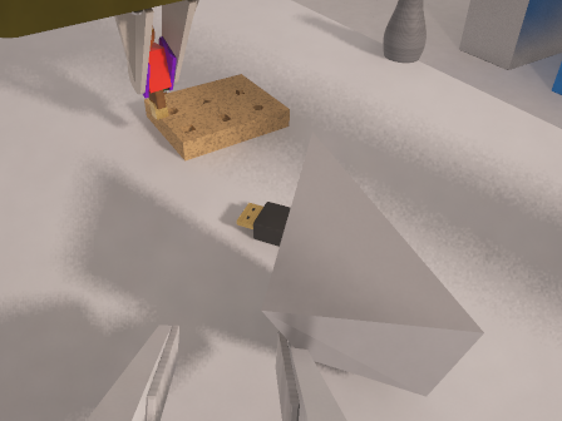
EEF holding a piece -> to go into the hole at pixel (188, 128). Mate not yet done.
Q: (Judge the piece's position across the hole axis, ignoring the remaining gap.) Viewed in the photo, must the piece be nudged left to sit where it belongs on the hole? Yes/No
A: No

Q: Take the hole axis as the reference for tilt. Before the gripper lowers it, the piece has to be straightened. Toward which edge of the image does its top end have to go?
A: Right

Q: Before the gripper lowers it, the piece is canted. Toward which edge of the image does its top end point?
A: Left

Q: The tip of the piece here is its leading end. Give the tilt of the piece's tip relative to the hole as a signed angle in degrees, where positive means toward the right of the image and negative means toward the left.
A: +3.7°

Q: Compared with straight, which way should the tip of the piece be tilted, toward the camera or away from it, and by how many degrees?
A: Away from the camera, 3.9°

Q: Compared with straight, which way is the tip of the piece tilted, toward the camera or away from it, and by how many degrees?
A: Toward the camera, 3.9°
